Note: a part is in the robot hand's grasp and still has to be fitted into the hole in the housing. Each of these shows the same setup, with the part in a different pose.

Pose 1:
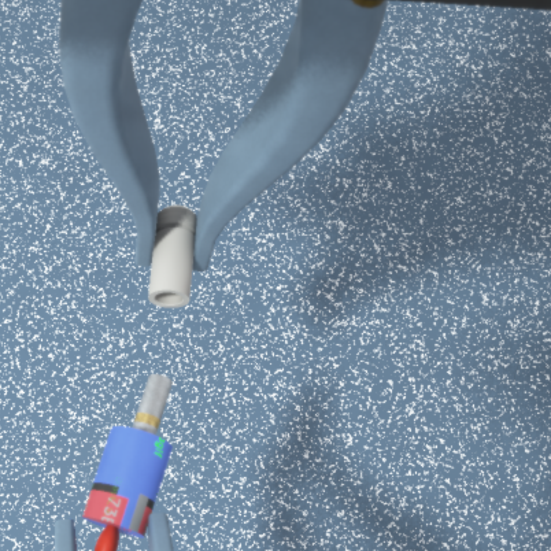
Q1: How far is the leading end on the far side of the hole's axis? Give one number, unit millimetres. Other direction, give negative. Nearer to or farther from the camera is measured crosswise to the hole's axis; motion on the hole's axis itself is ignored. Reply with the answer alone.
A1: 0.4
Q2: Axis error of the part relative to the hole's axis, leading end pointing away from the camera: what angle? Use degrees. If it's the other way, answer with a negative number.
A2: 0
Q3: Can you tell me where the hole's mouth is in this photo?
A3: [168, 299]
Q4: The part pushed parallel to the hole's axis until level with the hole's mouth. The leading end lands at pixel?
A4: [168, 299]

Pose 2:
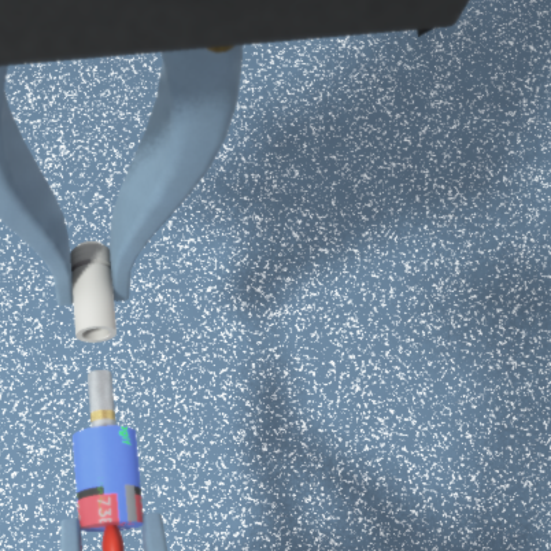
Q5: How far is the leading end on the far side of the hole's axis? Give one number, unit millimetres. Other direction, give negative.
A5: -0.2
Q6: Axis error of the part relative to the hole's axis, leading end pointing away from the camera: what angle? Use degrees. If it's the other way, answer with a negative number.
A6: 0
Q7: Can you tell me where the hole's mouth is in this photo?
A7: [96, 334]
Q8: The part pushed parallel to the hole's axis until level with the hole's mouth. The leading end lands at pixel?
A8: [96, 334]

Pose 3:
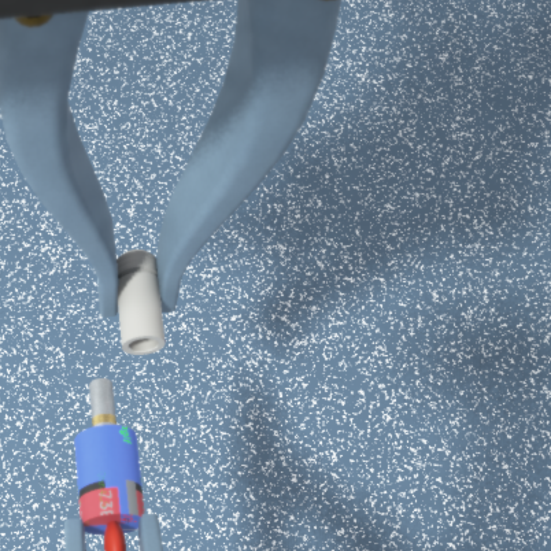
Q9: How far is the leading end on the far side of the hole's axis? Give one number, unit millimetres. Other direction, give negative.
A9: 14.9
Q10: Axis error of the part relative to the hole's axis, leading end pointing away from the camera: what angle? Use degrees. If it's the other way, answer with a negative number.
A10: 7
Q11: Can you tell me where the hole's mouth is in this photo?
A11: [143, 345]
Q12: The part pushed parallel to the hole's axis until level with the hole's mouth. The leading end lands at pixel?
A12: [100, 374]

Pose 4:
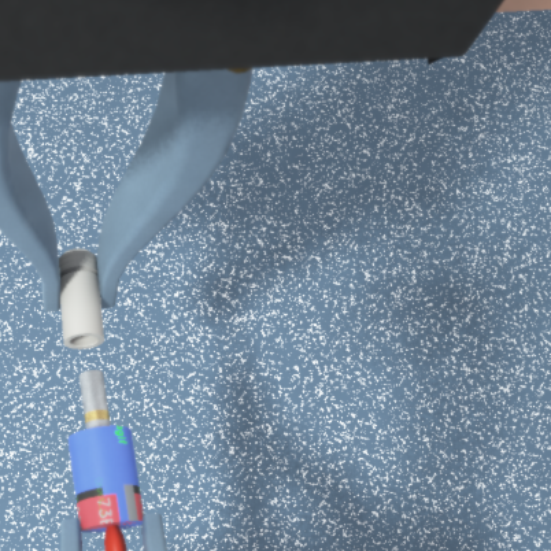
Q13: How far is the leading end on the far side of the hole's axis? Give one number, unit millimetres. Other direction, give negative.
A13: -2.0
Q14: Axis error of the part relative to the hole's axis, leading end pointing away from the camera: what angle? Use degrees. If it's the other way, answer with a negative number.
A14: 0
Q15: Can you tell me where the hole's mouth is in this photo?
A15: [84, 341]
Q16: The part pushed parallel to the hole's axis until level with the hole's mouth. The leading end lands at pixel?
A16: [87, 338]

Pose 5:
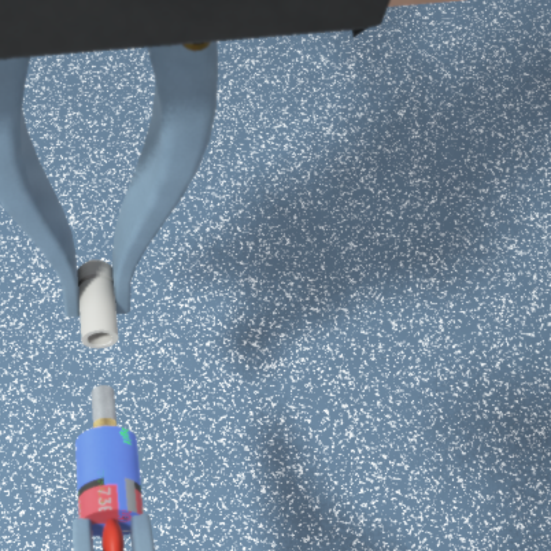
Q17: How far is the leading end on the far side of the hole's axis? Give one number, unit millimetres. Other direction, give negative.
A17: -6.5
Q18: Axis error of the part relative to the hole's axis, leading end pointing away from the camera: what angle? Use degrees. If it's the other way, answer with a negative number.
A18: 10
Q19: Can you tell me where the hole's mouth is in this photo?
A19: [99, 339]
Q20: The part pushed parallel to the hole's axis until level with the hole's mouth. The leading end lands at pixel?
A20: [98, 327]
